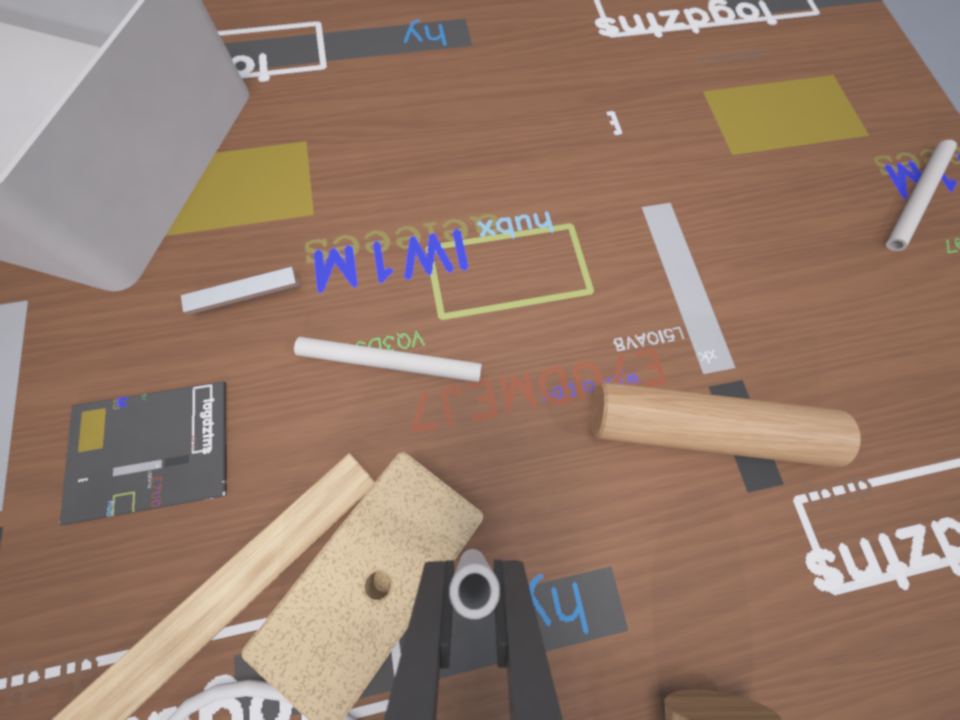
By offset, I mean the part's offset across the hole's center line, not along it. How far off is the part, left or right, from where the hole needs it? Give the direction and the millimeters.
36.6 mm right
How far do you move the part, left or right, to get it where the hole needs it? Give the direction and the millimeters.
36.6 mm left
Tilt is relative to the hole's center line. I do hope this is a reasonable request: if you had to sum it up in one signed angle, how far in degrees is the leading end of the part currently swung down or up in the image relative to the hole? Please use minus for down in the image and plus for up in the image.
-2°
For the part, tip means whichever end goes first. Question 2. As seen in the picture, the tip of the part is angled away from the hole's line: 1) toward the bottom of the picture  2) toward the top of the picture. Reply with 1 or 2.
1
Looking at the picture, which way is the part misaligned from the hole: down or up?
Up
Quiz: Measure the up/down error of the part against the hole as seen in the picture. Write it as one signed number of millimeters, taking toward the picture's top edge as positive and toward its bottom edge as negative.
+8.5 mm
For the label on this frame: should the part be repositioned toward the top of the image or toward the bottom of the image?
Bottom
